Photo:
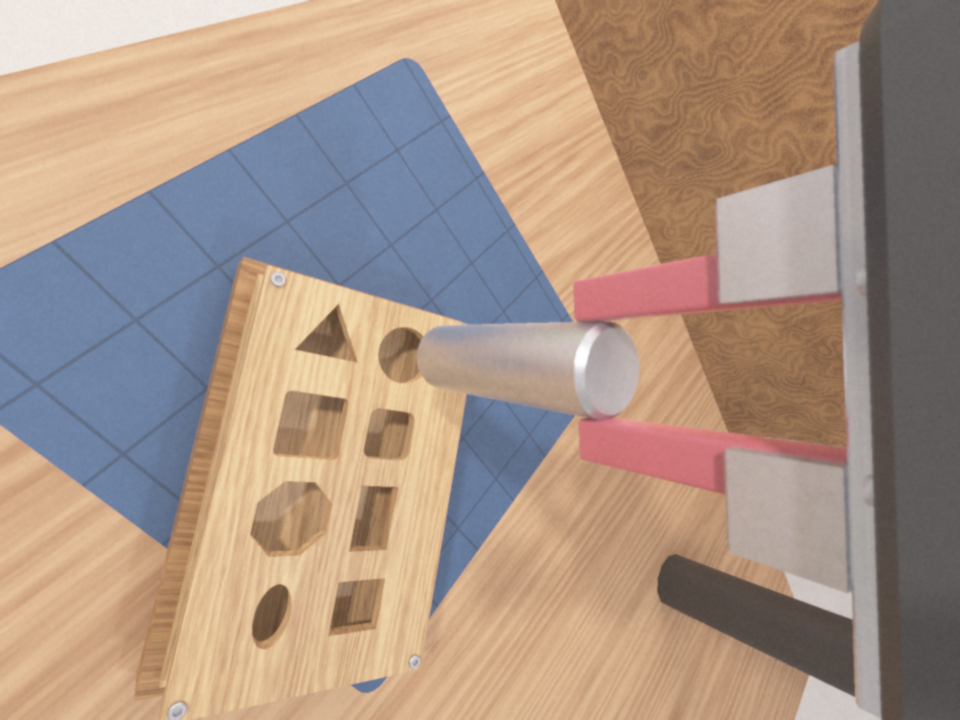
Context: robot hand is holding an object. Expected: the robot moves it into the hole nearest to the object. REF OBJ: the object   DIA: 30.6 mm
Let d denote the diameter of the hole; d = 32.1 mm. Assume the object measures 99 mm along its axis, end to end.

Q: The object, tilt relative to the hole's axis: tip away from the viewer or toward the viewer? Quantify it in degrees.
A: toward, 1°

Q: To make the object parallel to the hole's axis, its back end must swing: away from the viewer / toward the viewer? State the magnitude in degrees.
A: toward, 1°

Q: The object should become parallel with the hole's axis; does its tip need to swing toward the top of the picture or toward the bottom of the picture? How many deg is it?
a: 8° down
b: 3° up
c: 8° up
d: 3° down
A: d

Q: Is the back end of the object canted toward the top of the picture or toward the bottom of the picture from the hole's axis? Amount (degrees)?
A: down, 3°

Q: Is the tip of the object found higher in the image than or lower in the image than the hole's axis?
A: lower

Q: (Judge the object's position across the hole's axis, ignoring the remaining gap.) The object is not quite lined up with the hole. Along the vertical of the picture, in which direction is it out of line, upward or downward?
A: Downward

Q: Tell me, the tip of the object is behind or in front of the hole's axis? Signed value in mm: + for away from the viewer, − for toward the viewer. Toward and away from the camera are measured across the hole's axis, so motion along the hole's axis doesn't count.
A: -0.4
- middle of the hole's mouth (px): [405, 355]
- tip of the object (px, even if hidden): [442, 356]
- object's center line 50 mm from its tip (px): [510, 362]
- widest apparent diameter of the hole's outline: 57 px
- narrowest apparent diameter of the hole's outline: 52 px
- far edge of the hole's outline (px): [430, 354]
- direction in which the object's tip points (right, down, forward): [-0.59, -0.03, 0.81]
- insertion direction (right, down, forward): [-0.57, 0.02, 0.82]
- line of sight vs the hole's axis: 26°
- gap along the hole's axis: 42.6 mm
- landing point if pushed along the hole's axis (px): [404, 357]
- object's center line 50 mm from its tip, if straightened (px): [507, 356]
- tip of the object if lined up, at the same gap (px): [443, 354]
